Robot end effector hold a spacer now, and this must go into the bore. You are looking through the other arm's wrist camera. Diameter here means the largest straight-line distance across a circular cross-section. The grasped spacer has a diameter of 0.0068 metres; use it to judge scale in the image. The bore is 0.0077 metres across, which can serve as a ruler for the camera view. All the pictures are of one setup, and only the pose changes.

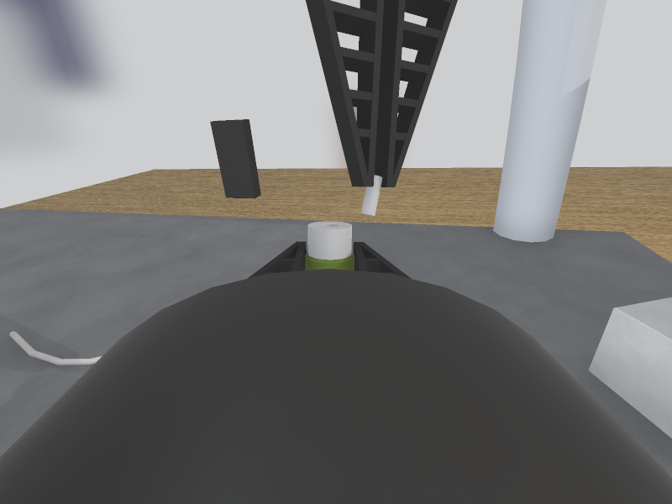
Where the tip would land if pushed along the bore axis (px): (367, 221)
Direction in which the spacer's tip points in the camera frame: [-0.19, 0.98, 0.08]

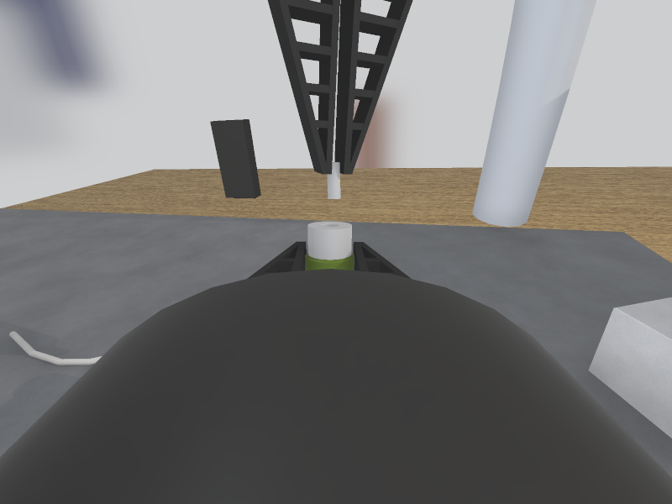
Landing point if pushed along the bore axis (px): (334, 216)
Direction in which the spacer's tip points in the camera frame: [0.03, 0.98, 0.18]

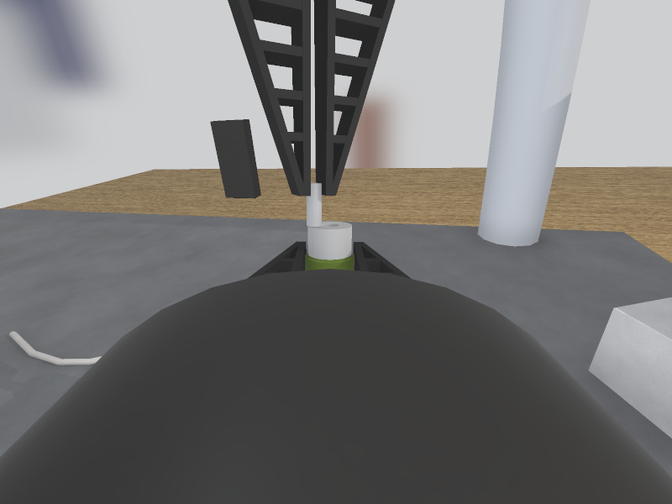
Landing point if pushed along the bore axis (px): (314, 225)
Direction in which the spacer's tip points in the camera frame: [-0.01, 0.97, 0.25]

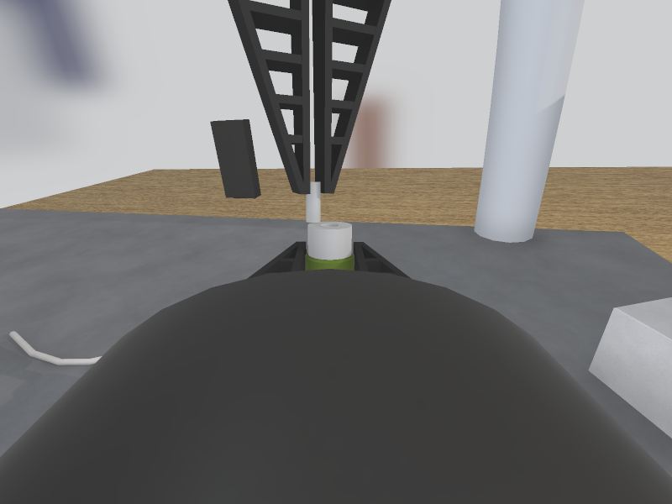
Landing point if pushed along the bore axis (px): (313, 222)
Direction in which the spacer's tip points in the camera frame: [-0.02, 0.98, 0.22]

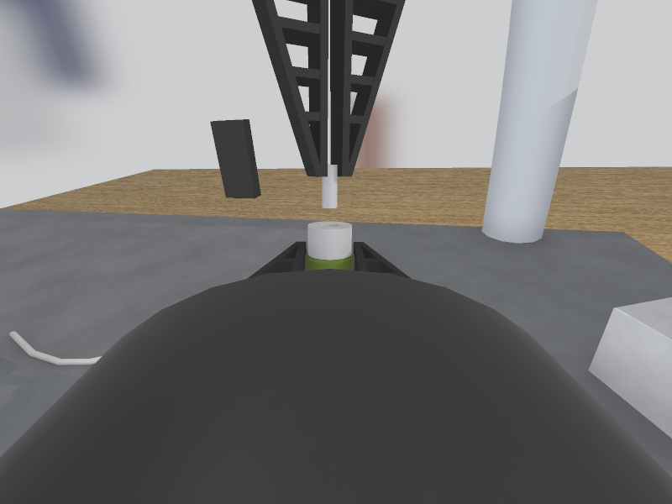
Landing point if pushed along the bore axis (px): (329, 225)
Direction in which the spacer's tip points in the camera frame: [-0.01, 0.96, 0.27]

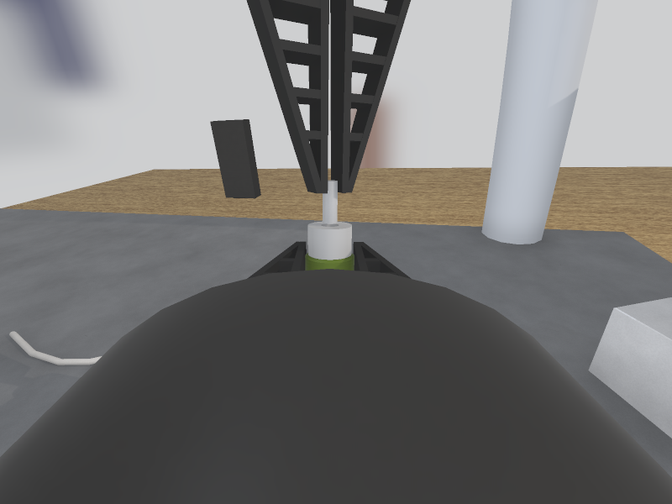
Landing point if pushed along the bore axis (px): (329, 225)
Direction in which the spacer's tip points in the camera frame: [-0.01, 0.96, 0.27]

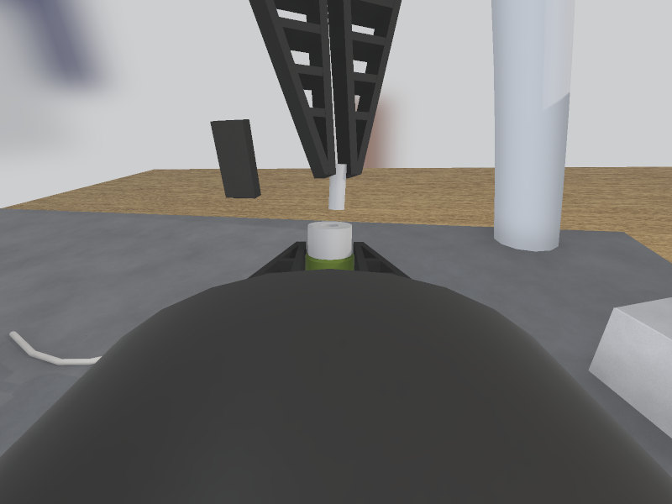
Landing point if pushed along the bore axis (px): (336, 227)
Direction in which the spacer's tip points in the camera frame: [-0.05, 0.96, 0.28]

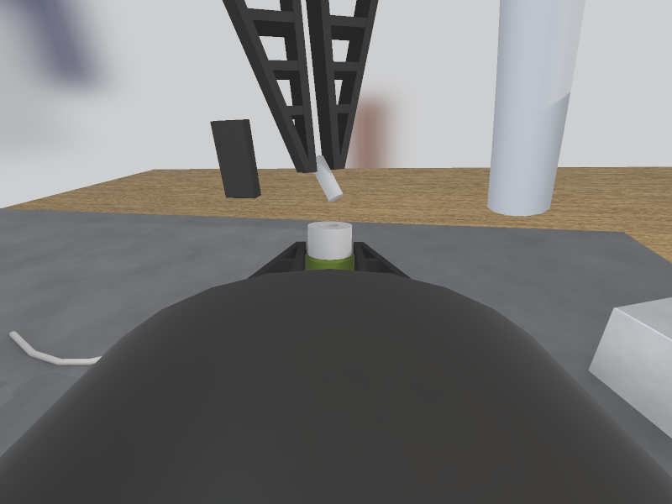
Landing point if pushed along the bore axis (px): (335, 227)
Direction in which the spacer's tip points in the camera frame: [0.46, 0.89, -0.02]
